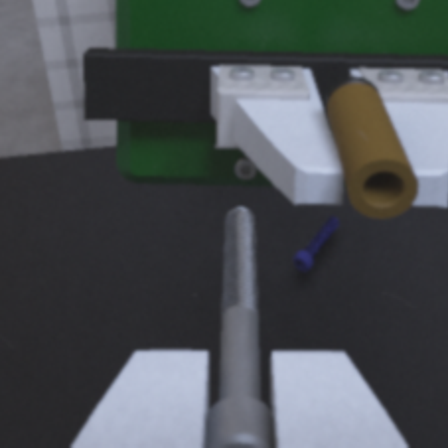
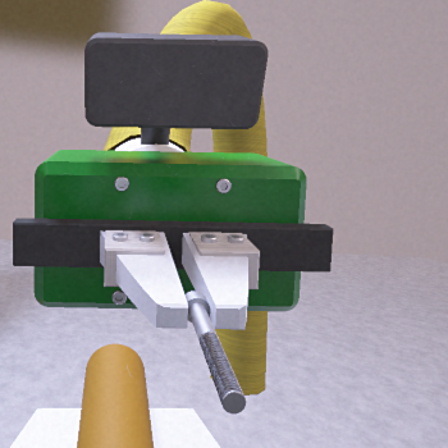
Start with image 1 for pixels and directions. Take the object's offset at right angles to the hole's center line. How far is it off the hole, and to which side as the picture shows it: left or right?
19.5 mm to the left

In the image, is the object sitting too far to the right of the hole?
No

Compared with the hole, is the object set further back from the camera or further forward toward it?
Further back

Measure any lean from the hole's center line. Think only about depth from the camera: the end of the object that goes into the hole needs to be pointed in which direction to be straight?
Toward the camera

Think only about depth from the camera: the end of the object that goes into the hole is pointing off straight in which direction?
Away from the camera
